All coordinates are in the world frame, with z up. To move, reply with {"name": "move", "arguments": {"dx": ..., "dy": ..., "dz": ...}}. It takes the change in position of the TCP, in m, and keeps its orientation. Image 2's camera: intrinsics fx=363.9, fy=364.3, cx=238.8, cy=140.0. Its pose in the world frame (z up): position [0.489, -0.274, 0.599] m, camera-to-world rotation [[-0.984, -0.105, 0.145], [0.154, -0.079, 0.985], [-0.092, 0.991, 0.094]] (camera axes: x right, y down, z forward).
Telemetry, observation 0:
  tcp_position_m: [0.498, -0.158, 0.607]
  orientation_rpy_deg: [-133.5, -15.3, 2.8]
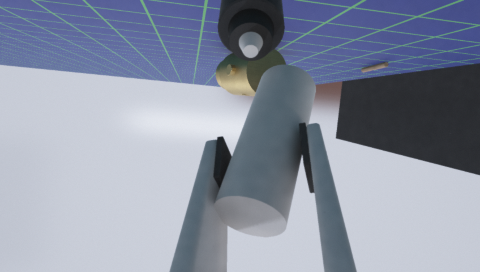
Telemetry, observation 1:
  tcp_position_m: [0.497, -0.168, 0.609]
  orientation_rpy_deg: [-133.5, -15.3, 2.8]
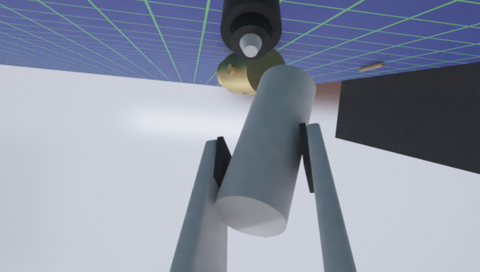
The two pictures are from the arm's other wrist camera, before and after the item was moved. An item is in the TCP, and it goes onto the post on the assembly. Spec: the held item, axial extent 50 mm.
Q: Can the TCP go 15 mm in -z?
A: {"name": "move", "arguments": {"dx": 0.000, "dy": 0.000, "dz": -0.015}}
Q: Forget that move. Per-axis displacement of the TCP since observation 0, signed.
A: [-0.001, -0.010, 0.002]
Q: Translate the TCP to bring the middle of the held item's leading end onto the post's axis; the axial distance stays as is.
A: {"name": "move", "arguments": {"dx": 0.012, "dy": -0.006, "dz": -0.003}}
